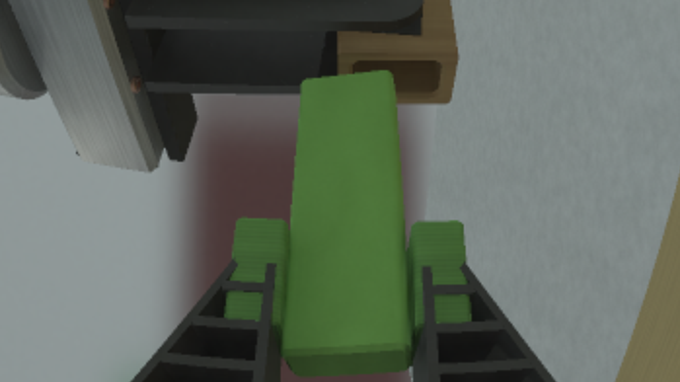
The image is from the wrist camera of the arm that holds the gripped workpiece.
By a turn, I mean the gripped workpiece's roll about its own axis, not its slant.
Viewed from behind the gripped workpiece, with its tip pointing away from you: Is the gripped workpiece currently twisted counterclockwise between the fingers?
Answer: Yes
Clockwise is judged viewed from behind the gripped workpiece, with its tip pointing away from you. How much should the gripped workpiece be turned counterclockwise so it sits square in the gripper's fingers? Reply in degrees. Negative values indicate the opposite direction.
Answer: -9
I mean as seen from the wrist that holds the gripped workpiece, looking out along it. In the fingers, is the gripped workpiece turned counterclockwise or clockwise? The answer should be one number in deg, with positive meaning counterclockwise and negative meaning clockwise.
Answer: +9
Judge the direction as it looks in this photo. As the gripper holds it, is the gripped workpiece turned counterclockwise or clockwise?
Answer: Counterclockwise
